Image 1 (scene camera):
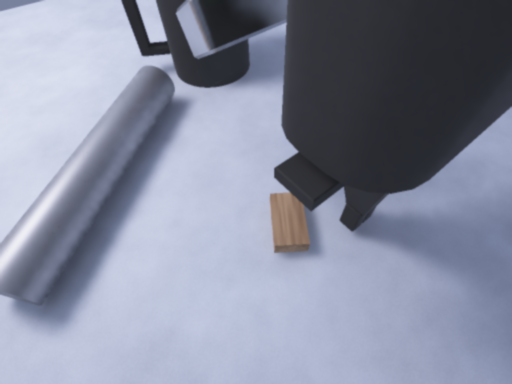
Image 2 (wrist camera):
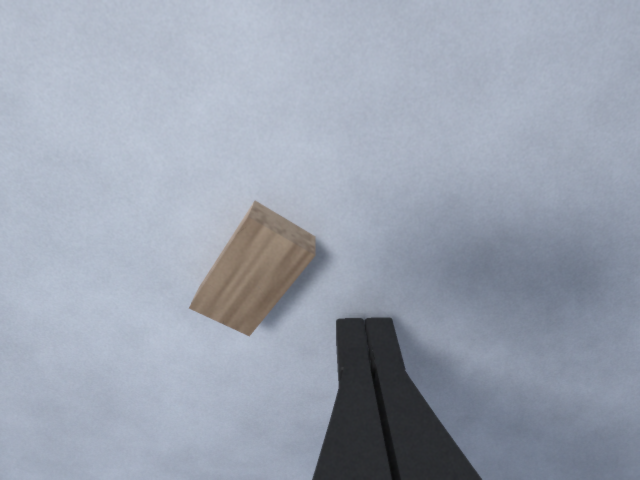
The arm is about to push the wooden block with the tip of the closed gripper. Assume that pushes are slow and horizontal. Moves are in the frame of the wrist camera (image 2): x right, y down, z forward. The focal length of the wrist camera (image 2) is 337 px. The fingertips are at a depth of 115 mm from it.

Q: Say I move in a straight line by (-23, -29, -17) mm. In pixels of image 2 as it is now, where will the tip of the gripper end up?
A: (290, 243)

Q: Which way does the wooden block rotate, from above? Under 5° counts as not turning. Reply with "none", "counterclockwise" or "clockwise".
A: counterclockwise

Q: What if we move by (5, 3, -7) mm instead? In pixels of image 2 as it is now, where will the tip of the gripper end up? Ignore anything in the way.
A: (382, 343)

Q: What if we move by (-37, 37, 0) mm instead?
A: (255, 437)
